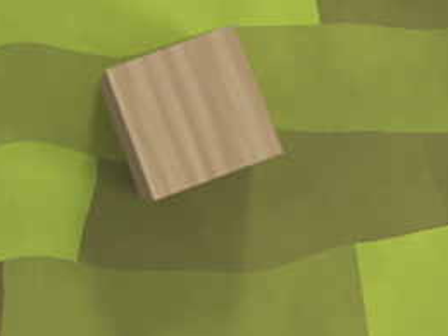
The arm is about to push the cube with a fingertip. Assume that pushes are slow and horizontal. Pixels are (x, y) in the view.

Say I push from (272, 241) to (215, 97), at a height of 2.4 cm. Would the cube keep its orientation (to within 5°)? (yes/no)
no

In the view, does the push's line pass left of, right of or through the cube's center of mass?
Right of it

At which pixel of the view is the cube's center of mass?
(183, 114)

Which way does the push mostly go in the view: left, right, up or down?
up
